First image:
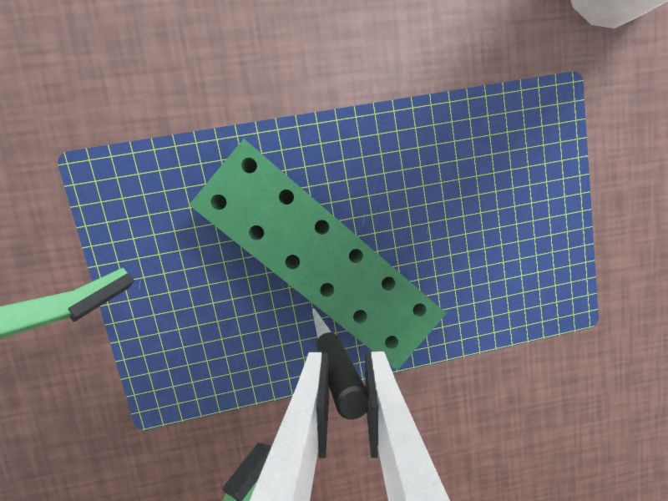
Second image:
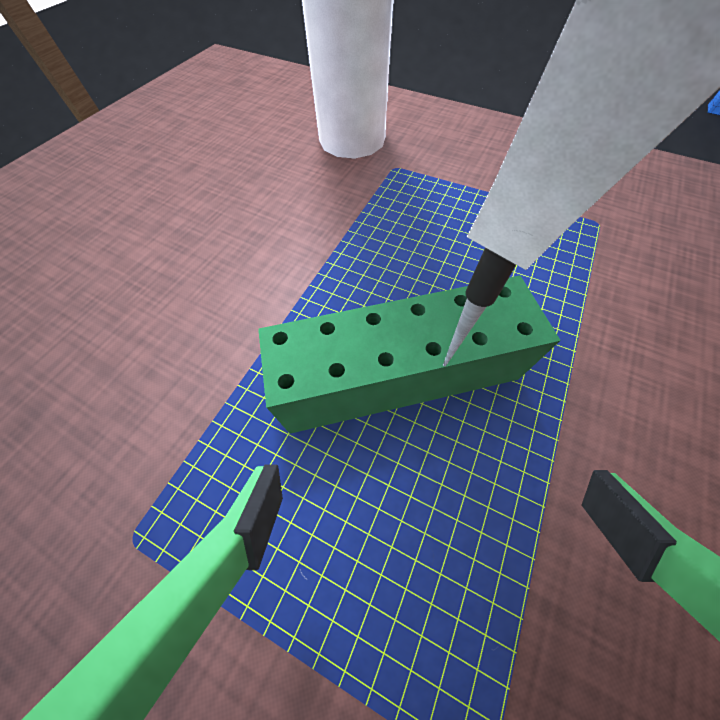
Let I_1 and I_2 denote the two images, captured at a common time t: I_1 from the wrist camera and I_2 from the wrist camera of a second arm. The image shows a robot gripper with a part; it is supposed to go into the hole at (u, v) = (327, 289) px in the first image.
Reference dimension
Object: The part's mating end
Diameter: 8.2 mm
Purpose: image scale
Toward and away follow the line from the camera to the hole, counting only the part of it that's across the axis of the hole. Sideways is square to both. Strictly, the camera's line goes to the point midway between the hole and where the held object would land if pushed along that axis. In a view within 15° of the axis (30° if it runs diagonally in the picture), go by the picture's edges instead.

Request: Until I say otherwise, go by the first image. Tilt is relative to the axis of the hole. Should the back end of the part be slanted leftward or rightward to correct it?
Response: It should be slanted leftward.
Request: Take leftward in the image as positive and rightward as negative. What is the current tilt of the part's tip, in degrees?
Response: 4°
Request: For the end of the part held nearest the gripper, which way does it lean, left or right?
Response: right
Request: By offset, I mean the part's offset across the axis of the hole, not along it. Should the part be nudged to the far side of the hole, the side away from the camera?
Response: No
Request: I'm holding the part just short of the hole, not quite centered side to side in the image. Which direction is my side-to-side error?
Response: Leftward.
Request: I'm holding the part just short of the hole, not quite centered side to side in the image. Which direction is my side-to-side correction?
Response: Rightward.
